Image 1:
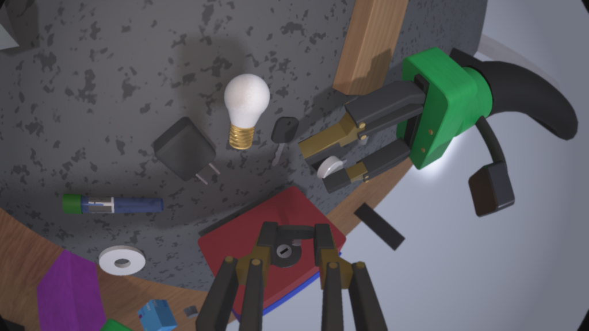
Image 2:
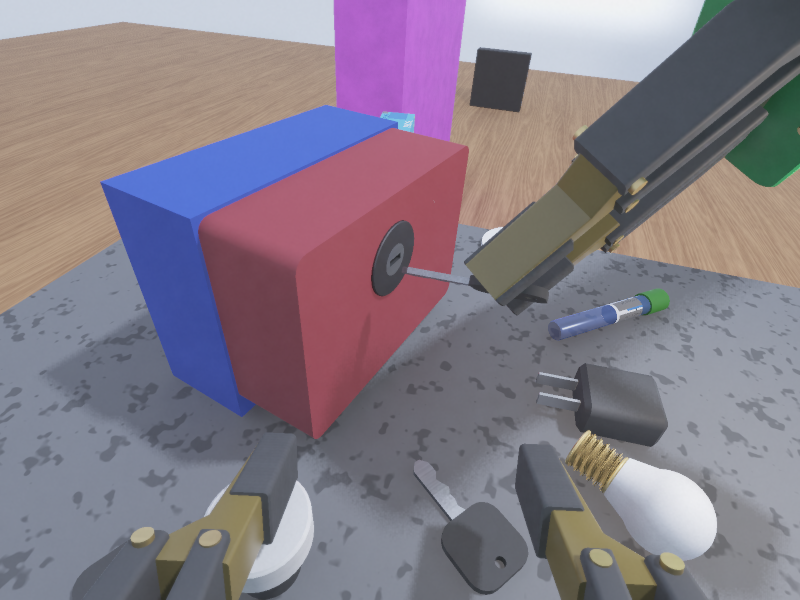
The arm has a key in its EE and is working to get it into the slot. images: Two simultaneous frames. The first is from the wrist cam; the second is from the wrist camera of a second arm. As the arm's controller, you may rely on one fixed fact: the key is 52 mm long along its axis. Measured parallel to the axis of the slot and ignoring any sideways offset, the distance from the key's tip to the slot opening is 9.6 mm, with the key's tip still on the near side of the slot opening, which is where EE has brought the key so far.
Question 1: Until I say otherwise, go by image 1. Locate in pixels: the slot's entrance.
(284, 251)
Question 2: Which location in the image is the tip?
(296, 244)
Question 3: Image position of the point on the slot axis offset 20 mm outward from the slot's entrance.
(283, 243)
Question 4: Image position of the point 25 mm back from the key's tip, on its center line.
(296, 237)
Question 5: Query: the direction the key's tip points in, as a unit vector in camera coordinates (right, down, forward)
[0.03, 0.58, 0.81]
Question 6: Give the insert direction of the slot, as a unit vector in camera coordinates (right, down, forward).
[-0.01, 0.71, 0.70]
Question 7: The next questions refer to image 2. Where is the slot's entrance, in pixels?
(395, 259)
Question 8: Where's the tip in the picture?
(403, 270)
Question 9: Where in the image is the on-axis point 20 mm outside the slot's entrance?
(439, 276)
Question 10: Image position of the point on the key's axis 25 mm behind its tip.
(468, 282)
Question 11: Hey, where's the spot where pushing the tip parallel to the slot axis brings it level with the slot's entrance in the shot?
(381, 261)
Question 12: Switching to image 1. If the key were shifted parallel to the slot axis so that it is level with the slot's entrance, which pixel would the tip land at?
(296, 248)
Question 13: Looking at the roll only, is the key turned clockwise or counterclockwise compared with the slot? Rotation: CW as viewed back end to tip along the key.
Clockwise
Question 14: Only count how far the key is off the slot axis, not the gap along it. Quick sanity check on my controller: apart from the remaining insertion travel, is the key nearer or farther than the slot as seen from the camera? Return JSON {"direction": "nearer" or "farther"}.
{"direction": "farther"}
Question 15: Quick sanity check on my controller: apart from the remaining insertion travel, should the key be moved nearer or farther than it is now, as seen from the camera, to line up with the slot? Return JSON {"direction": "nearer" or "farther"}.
{"direction": "nearer"}
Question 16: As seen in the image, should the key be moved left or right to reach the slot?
Left
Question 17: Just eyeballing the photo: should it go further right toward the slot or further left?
It should go further left.
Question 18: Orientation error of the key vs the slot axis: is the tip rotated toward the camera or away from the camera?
Away
